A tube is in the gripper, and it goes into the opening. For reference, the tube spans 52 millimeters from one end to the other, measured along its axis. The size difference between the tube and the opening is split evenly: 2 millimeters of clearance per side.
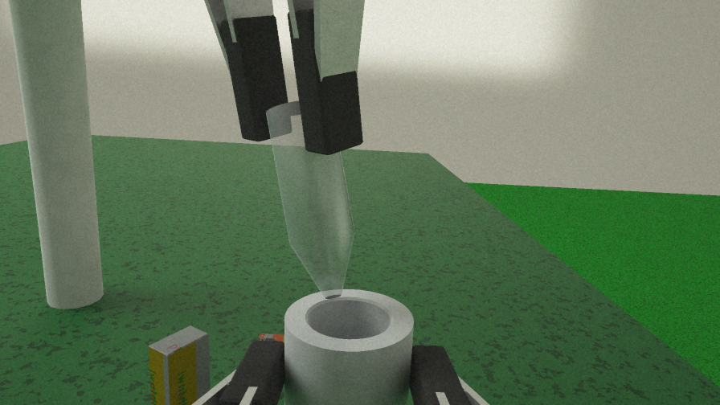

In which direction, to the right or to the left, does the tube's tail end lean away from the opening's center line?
Left

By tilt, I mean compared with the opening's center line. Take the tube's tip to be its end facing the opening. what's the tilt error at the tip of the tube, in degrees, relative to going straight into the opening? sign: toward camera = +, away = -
+14°

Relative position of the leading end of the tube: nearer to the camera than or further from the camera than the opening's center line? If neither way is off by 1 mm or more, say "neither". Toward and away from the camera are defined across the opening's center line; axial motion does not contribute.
Further

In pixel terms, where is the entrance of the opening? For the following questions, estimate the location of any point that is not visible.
[349, 316]

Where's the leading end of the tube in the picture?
[333, 296]

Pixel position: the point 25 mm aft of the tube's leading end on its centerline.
[316, 205]

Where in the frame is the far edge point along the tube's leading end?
[333, 295]

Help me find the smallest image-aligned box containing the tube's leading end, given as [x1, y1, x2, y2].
[325, 294, 341, 299]

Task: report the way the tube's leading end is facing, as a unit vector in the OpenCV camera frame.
[0.18, 0.98, 0.00]

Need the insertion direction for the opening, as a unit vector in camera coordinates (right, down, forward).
[-0.04, 0.97, 0.24]

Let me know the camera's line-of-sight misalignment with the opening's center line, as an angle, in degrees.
62°

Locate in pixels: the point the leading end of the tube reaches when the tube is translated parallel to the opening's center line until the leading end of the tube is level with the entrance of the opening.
[332, 307]

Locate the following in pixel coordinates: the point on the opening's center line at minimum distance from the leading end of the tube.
[349, 304]

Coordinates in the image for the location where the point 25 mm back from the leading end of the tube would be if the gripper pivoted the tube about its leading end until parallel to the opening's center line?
[335, 207]
